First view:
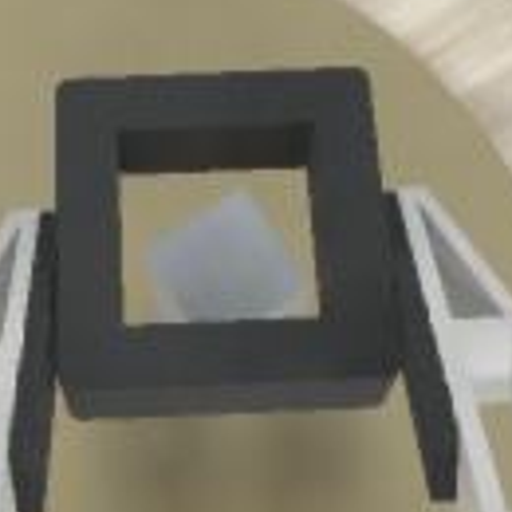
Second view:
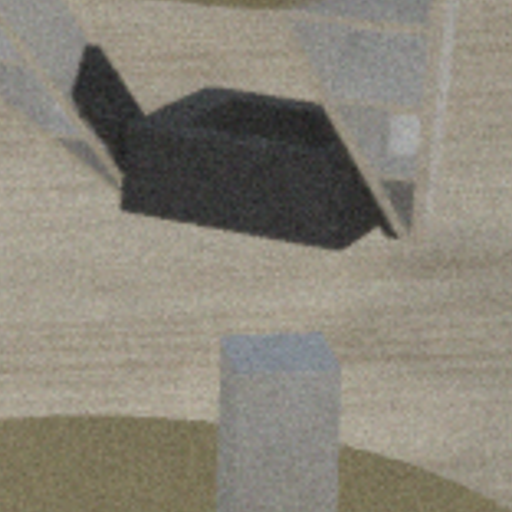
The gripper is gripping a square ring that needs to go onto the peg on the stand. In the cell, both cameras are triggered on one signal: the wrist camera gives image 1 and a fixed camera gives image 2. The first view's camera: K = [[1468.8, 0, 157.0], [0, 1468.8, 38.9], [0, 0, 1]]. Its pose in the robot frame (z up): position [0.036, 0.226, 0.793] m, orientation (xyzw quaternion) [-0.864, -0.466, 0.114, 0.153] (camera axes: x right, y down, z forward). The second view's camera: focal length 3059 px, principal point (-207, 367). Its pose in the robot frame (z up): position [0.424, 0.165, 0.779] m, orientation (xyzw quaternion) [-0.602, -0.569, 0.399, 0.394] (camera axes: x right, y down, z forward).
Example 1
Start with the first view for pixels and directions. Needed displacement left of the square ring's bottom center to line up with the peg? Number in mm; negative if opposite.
-0.7

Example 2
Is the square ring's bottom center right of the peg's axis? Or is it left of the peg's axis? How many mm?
Left, 0.7 mm

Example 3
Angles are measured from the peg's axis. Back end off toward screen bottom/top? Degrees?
Toward screen top, 6.0°

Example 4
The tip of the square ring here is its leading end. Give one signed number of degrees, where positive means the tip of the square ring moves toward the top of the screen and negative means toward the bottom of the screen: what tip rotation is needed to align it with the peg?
6.0

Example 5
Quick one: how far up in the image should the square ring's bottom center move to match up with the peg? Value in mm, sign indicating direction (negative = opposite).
+4.7

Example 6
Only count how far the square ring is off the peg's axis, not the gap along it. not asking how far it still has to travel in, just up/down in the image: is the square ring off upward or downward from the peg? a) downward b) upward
a

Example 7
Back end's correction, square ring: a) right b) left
b

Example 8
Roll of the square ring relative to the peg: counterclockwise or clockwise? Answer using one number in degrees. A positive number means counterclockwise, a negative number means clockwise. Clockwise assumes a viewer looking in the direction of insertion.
-30.3

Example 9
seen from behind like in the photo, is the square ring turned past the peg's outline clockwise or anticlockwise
clockwise
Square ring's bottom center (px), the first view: (218, 260)
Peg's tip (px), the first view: (226, 268)
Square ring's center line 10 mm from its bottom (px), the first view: (220, 229)
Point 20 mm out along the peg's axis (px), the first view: (224, 228)
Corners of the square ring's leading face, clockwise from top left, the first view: (63, 127), (355, 114), (389, 408), (66, 422)
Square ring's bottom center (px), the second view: (267, 207)
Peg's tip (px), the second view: (280, 352)
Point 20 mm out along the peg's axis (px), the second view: (283, 226)
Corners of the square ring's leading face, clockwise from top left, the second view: (115, 211), (200, 166), (415, 204), (342, 253)
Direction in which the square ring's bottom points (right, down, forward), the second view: [-0.06, 0.95, 0.31]
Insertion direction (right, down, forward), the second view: [0.03, 0.93, 0.37]
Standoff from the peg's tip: 24.3 mm
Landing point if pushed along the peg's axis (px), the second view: (263, 362)
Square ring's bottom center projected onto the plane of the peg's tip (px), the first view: (221, 305)
